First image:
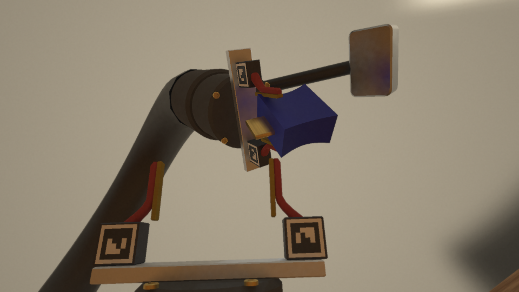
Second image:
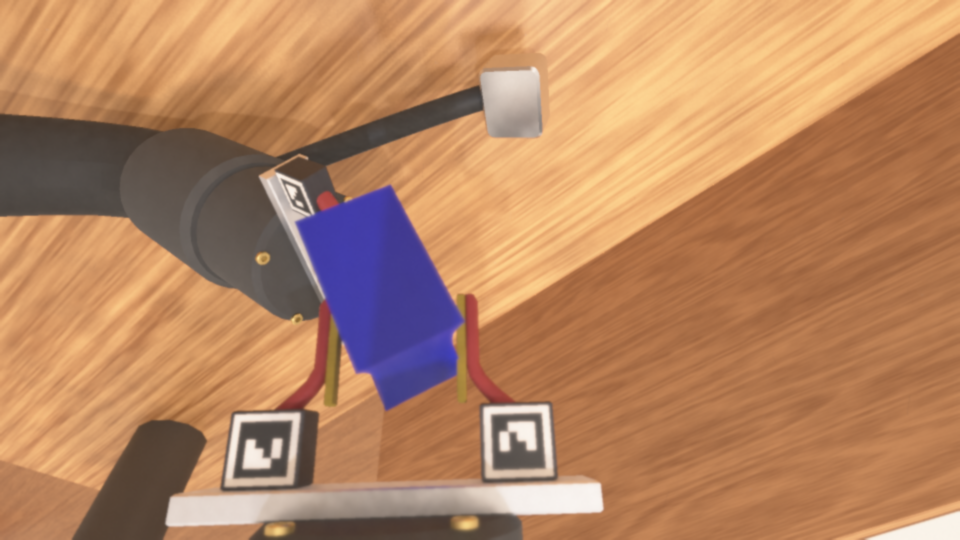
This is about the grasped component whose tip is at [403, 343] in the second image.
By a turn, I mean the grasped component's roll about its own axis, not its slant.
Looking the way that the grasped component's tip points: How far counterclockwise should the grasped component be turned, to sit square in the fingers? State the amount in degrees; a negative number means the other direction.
-26
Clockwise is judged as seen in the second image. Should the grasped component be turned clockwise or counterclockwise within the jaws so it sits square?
clockwise
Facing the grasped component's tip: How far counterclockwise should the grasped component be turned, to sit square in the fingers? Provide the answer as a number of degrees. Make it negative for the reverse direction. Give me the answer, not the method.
26
